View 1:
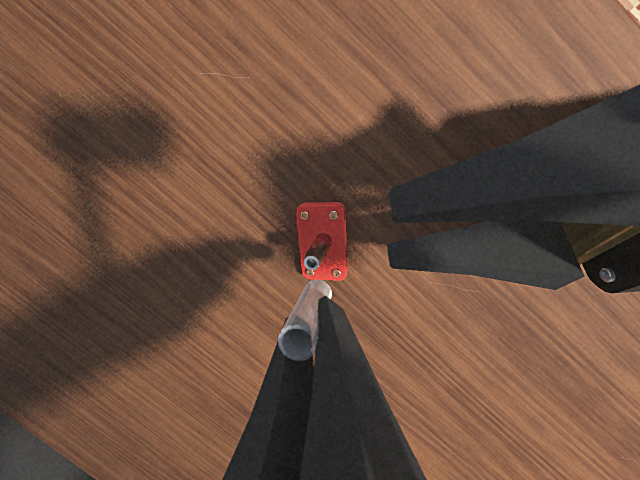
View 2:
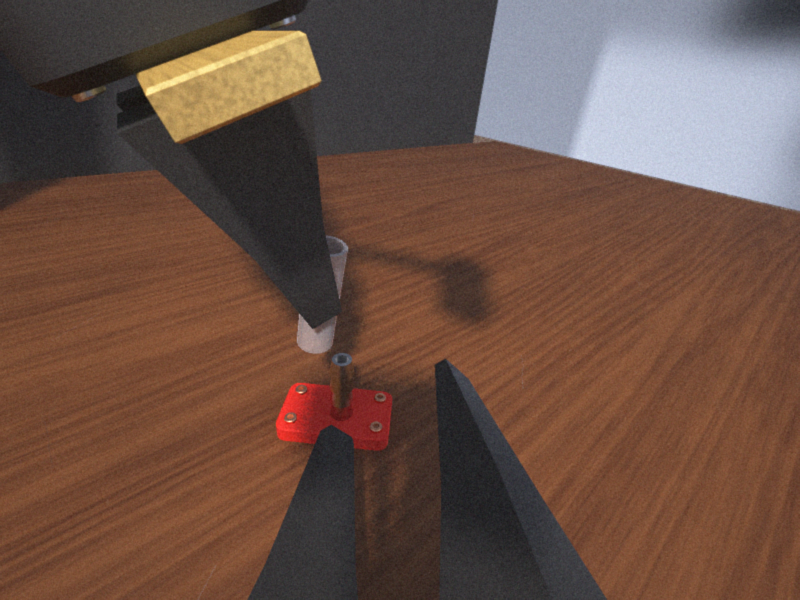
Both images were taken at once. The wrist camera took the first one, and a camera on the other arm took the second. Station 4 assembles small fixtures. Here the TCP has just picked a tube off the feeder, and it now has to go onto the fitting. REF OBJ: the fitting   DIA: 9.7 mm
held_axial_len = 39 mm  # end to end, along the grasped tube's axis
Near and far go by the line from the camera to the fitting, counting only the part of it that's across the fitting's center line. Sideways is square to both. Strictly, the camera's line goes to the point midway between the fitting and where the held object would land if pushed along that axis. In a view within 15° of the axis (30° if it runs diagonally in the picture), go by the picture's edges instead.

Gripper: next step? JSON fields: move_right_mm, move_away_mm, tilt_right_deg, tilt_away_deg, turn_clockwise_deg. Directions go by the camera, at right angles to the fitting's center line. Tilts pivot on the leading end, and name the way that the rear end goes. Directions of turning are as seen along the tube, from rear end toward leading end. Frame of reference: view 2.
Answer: {"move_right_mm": 9.7, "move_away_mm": 3.0, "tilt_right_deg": -7, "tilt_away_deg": 5, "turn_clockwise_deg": 0}
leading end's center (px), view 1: [318, 292]
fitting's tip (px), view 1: [311, 263]
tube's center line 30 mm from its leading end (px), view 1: [303, 327]
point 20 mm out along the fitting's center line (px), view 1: [299, 284]
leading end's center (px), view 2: [314, 341]
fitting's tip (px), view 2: [342, 359]
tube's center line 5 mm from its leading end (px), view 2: [316, 331]
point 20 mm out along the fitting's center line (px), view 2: [342, 316]
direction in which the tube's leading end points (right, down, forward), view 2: [-0.22, 0.79, 0.58]
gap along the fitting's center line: 11 mm
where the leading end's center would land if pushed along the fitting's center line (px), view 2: [315, 365]
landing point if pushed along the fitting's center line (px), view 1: [323, 280]
